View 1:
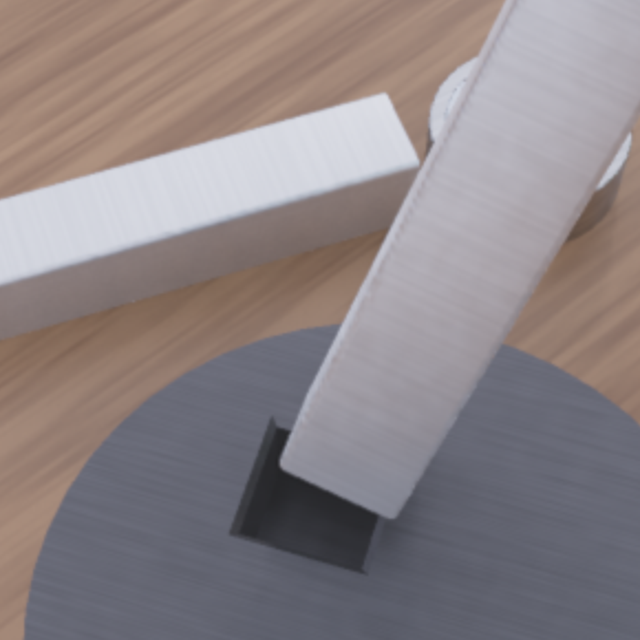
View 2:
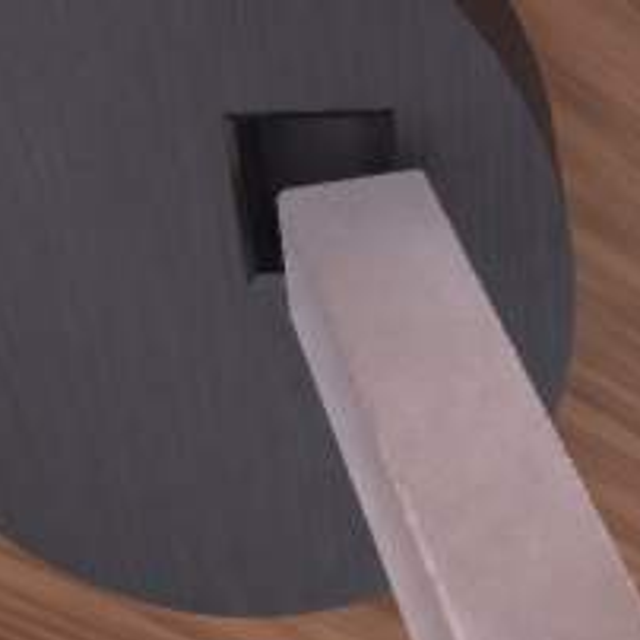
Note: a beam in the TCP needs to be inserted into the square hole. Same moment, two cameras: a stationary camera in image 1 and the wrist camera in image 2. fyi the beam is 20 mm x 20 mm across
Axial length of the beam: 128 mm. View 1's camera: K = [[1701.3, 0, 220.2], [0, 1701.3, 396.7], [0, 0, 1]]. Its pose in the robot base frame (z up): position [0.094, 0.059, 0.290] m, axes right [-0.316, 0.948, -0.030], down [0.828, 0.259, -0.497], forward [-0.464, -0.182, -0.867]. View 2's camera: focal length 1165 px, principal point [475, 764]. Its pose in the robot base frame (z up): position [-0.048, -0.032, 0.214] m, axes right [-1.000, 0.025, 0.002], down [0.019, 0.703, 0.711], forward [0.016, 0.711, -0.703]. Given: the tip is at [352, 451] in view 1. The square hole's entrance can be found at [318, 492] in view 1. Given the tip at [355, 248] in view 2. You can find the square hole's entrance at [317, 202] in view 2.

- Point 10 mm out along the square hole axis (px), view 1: [319, 463]
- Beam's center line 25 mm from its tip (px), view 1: [411, 345]
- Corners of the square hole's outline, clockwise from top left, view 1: [277, 422], [397, 455], [362, 565], [238, 530]
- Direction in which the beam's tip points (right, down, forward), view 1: [-0.29, 0.65, 0.70]
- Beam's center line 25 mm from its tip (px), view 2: [408, 368]
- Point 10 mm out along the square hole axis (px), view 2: [310, 231]
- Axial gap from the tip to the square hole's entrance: 6.5 mm
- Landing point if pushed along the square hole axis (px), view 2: [358, 230]
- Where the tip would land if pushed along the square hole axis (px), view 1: [350, 470]
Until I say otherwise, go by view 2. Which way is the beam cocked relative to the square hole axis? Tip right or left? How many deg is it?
21° left
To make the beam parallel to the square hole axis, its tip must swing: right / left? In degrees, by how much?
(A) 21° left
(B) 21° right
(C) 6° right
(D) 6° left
B
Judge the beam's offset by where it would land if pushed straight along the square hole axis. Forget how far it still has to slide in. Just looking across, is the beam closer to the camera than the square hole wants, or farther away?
farther away
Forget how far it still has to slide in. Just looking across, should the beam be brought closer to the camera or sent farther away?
closer
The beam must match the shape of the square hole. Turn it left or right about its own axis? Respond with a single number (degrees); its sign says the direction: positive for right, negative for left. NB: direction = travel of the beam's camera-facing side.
-2
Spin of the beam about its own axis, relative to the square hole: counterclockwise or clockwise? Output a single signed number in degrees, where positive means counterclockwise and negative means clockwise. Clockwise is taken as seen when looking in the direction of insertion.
-2
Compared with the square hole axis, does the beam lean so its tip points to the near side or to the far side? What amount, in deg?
8° to the near side
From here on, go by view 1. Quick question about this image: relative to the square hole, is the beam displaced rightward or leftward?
It's displaced rightward.
